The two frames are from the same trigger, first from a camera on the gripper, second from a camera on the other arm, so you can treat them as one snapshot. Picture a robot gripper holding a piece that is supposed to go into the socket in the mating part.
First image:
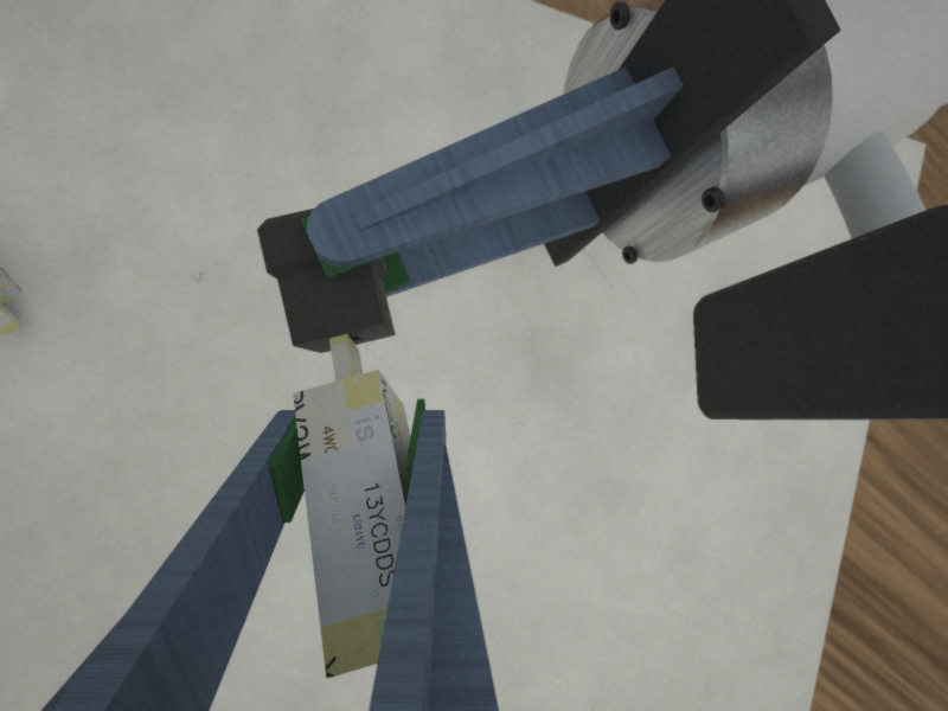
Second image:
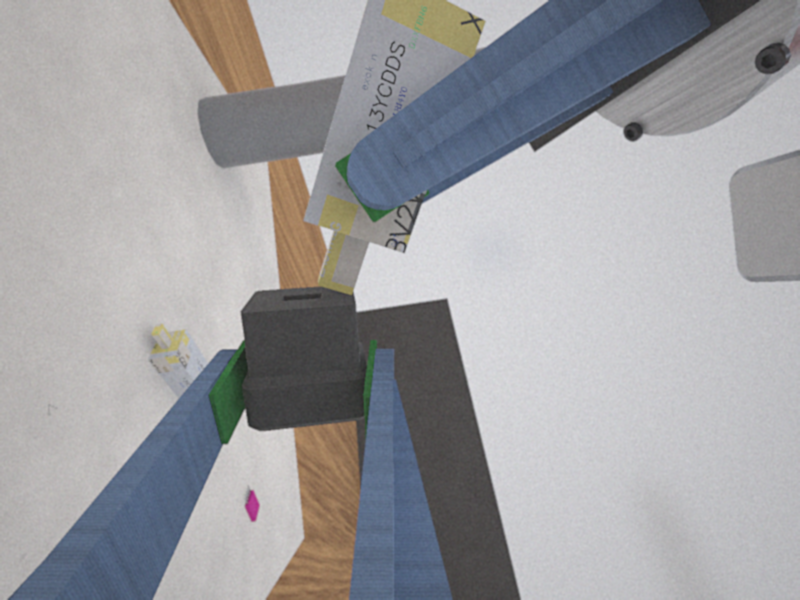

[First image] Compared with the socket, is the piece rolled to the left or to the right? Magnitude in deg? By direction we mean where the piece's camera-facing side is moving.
2 degrees left

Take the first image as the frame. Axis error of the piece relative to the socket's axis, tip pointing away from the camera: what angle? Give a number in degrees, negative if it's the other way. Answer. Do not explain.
21

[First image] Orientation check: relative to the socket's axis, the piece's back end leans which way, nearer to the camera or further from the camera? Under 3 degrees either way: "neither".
nearer

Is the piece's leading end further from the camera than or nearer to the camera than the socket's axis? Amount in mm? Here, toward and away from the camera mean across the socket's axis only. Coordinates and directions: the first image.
6.5 mm nearer

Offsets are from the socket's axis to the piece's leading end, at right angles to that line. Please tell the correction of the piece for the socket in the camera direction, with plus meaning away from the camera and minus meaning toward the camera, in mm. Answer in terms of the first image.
+6.5 mm

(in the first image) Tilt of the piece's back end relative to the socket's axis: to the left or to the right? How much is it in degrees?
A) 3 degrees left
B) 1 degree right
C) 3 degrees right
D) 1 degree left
A

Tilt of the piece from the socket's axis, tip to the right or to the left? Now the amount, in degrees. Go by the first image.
3 degrees right

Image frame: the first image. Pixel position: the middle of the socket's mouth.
(349, 339)

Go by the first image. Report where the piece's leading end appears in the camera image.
(344, 343)

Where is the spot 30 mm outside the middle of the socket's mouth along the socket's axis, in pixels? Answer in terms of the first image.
(383, 484)

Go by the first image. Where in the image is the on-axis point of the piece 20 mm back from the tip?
(361, 443)

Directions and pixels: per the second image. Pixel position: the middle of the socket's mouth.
(302, 297)

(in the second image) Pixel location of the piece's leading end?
(334, 288)

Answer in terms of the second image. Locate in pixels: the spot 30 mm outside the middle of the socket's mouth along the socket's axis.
(286, 136)

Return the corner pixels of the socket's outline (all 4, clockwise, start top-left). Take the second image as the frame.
(283, 295), (321, 293), (320, 298), (281, 300)

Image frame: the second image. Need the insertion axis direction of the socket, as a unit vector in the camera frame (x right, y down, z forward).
[0.03, 0.96, 0.26]

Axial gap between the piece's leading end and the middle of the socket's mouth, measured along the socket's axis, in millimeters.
1.4 mm

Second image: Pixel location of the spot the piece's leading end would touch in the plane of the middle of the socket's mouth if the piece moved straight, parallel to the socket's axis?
(335, 294)

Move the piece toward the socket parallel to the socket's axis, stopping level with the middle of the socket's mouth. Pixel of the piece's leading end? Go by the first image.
(342, 336)
